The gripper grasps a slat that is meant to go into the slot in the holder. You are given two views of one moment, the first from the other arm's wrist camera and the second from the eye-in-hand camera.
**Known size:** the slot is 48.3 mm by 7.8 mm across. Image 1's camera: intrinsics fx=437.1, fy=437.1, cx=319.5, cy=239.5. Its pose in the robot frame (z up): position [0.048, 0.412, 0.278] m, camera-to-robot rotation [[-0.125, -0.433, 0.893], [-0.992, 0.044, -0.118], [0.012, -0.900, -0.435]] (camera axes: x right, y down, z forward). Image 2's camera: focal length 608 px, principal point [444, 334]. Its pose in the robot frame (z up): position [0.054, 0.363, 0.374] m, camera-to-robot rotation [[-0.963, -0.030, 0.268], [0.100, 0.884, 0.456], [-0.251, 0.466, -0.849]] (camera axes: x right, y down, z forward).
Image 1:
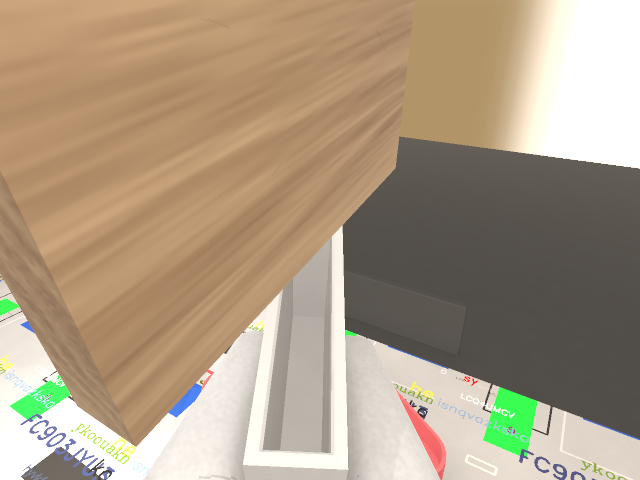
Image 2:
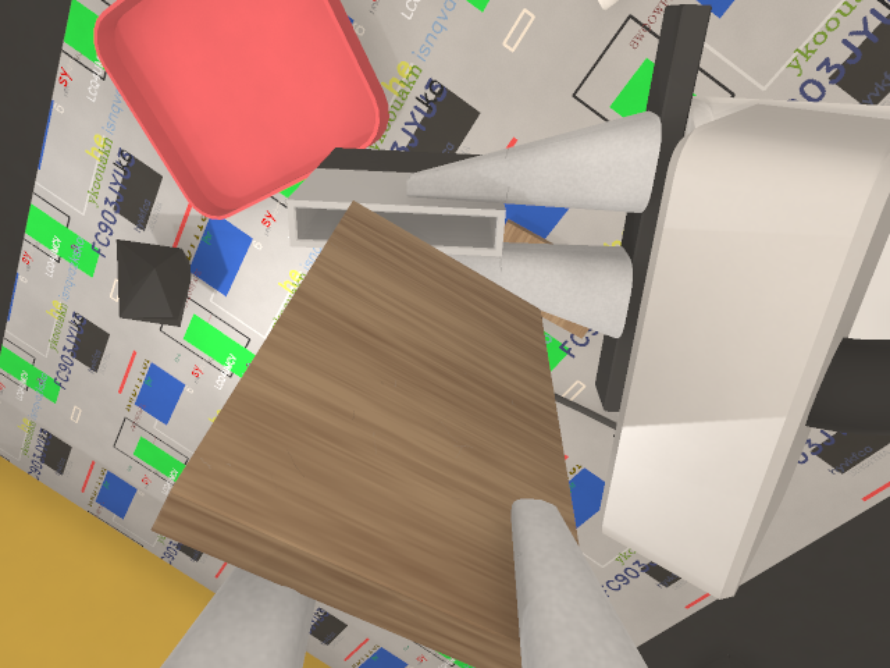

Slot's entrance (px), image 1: [307, 295]
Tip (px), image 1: [287, 250]
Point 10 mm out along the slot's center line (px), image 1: [308, 246]
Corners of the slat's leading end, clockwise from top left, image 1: [78, 408], [356, 159], [395, 169], [136, 448]
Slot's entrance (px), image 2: [396, 228]
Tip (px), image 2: [443, 267]
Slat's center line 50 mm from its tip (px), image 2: [421, 406]
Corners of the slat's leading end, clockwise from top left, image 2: [353, 199], [540, 308], [524, 329], [340, 224]
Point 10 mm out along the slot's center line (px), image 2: [392, 242]
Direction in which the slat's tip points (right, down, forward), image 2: [0.06, -0.49, 0.87]
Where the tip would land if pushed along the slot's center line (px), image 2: [444, 239]
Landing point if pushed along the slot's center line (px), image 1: [288, 357]
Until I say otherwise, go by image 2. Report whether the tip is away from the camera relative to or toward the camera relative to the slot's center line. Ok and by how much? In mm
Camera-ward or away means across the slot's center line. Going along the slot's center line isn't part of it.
Away, 0.5 mm
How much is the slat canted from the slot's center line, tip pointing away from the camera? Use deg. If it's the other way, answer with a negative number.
-3
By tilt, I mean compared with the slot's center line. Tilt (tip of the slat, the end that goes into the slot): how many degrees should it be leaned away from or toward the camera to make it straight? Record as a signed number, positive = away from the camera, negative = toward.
3°
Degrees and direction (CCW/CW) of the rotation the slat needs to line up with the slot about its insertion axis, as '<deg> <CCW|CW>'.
28 CCW
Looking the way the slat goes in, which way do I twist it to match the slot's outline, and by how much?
Counterclockwise, 28°
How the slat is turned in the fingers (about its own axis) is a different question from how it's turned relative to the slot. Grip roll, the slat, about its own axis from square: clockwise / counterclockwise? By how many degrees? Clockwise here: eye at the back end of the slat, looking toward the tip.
Clockwise, 28°
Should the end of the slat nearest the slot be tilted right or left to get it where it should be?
left
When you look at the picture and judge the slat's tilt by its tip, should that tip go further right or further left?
The tip should go further left.
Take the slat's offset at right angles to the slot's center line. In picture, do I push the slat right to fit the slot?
No
